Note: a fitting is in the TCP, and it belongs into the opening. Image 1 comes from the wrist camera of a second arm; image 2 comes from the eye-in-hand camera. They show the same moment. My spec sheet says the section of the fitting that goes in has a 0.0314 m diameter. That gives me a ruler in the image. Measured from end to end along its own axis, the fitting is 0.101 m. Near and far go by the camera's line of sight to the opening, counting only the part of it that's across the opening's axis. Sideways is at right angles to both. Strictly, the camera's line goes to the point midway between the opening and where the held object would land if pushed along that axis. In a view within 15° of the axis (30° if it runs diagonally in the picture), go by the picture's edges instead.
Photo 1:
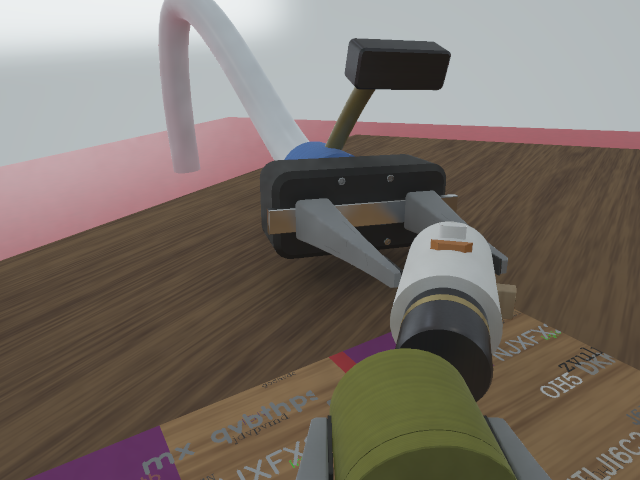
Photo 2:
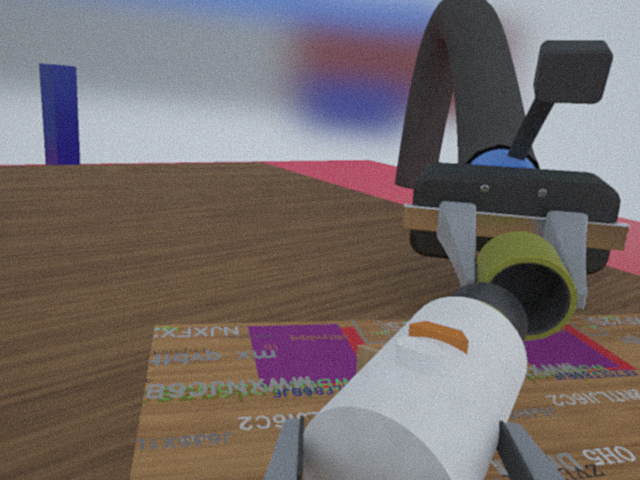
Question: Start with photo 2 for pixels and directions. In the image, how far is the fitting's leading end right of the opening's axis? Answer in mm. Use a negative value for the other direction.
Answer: -16.8
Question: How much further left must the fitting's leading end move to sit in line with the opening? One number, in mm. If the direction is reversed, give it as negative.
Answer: -16.8
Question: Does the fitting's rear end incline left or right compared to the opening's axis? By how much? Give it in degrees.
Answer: left, 17 degrees
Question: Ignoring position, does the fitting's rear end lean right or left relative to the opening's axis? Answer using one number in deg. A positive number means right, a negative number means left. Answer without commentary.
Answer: -17
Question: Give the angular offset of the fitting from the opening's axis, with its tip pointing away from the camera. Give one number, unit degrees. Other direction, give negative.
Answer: 6
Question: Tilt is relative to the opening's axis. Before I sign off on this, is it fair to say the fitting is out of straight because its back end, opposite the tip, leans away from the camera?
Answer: No
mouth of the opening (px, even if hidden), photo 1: (399, 409)
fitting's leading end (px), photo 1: (441, 371)
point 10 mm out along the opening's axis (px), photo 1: (393, 387)
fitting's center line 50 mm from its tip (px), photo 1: (446, 303)
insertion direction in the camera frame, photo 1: [0.04, 0.32, -0.95]
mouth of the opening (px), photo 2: (526, 299)
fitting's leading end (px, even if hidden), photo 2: (486, 318)
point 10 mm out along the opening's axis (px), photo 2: (530, 310)
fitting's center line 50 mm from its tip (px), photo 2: (445, 380)
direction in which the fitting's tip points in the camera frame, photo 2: [0.53, -0.26, 0.81]
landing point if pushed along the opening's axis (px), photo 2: (483, 297)
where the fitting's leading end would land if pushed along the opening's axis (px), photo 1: (460, 412)
